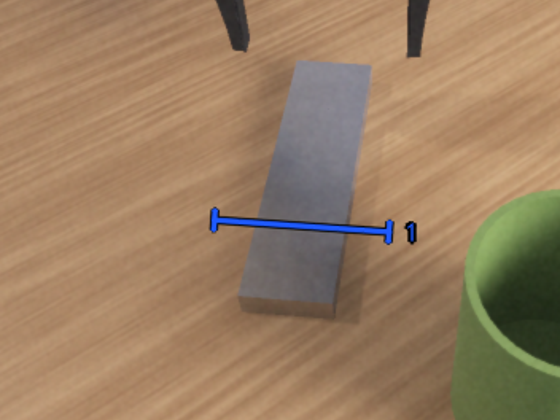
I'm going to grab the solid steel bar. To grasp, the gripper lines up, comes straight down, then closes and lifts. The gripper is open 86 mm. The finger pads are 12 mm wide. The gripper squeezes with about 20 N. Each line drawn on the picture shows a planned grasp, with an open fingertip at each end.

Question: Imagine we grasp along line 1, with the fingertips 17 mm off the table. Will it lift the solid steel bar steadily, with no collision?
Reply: No.
